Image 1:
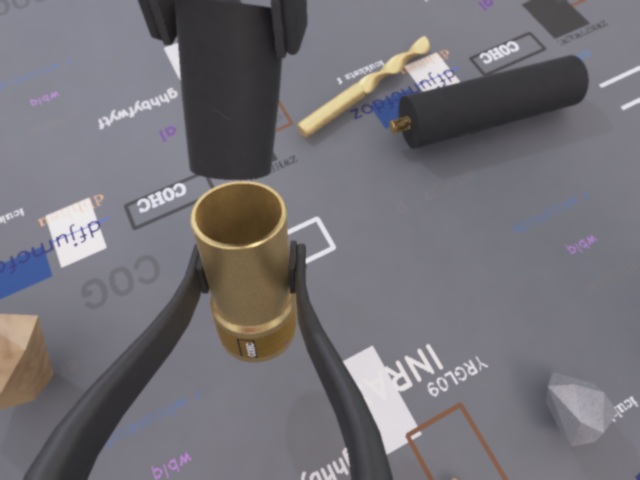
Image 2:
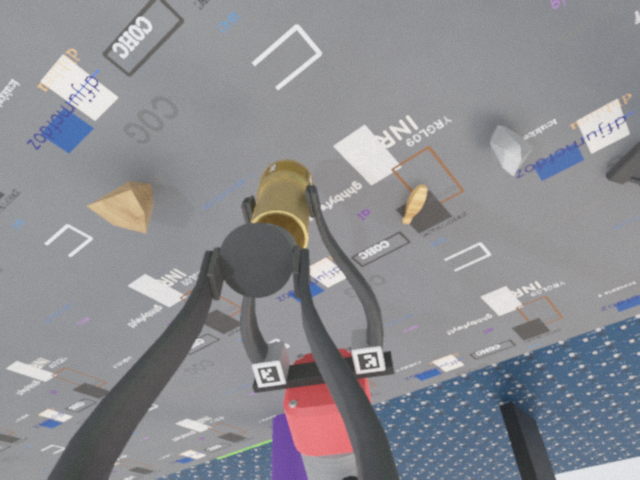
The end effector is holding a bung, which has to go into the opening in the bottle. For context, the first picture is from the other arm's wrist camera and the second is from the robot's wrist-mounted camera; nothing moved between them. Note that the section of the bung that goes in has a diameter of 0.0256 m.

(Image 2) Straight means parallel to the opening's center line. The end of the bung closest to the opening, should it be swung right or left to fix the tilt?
It should be swung left.
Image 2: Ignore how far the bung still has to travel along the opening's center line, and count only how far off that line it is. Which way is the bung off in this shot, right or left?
It's off to the left.
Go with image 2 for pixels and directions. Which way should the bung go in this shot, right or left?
It should go right.
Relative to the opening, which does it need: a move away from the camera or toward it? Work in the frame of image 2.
away
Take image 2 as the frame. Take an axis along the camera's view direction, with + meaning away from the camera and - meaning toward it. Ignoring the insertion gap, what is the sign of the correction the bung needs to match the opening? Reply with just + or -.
+
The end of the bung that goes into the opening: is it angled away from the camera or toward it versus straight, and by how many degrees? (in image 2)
Away from the camera, 25°
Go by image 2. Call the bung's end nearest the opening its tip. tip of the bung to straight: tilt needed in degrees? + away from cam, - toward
-25°
